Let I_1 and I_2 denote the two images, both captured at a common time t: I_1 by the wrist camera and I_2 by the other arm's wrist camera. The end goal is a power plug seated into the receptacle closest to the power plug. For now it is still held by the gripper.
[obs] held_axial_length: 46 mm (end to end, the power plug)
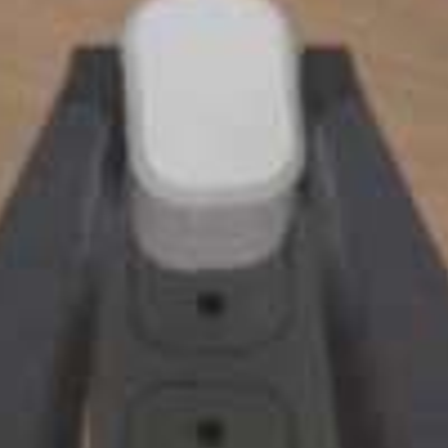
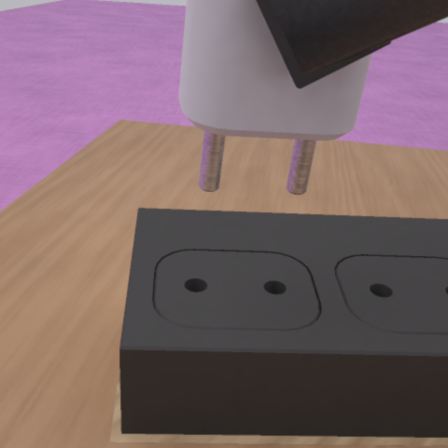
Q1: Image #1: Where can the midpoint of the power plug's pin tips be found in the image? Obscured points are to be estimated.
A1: (201, 208)

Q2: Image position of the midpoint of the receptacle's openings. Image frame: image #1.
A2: (211, 258)

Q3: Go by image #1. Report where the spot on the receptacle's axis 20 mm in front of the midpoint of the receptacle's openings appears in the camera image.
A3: (213, 218)

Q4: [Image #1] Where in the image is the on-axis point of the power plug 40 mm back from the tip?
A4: (211, 106)

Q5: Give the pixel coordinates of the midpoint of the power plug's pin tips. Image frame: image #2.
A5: (252, 189)

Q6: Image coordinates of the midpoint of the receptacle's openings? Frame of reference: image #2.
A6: (235, 286)

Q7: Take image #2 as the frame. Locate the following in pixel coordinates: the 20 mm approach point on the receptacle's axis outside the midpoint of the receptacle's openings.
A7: (243, 213)

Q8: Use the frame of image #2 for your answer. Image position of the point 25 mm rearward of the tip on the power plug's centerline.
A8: (271, 73)

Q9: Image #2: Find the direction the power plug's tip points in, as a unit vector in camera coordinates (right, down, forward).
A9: [-0.11, 0.86, 0.50]

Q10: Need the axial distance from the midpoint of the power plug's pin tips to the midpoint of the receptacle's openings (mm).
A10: 27.2 mm

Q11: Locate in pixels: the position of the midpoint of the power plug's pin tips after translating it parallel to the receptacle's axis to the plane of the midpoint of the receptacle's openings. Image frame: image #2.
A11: (241, 291)

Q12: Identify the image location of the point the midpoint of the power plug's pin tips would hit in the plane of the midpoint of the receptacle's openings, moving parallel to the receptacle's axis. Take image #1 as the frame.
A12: (200, 264)

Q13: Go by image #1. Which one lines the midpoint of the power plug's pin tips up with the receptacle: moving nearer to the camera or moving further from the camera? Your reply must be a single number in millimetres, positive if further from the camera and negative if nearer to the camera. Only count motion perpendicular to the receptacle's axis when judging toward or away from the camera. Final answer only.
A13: 1.2

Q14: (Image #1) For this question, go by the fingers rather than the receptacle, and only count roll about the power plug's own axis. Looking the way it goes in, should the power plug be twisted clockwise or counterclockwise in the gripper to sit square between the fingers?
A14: It should be twisted clockwise in the gripper.

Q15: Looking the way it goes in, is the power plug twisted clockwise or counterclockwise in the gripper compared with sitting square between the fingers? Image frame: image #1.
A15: It's twisted counterclockwise in the gripper.

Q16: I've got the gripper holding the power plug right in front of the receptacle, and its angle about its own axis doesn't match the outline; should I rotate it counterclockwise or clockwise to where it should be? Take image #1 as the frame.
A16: Rotate it 5.8° clockwise.

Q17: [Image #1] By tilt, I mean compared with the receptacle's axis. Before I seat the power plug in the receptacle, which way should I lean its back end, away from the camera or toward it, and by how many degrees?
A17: Away from the camera, by 2.5 degrees.

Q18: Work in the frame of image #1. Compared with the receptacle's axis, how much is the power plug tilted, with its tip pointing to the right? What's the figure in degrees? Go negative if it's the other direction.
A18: -1.5

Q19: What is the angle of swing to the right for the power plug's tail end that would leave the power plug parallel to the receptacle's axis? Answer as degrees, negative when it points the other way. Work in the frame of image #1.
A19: -1.5
